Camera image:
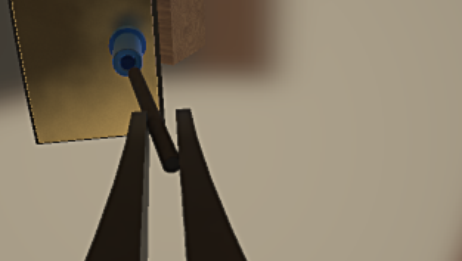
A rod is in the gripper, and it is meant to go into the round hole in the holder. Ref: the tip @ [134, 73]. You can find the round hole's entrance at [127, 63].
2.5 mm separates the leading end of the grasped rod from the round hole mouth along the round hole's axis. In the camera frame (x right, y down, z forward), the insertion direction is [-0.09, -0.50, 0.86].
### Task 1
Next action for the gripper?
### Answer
Tilt the rod's tail end 7° left, pivoting on its tip. Move the rod 2.4 mm left and 3.1 mm toward the camera. Then guide it straight in.
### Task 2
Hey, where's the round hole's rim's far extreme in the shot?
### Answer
[127, 70]
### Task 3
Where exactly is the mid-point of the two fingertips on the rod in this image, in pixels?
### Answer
[162, 125]
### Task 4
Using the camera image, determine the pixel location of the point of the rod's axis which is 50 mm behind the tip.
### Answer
[161, 139]
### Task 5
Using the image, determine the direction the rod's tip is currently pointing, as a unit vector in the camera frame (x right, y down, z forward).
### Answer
[-0.22, -0.48, 0.85]
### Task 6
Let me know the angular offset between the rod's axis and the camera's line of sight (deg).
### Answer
22°
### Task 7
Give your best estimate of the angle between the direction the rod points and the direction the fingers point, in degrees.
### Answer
11°
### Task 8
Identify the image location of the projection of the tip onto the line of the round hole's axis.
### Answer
[127, 65]
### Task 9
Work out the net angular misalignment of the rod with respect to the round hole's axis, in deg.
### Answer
7°
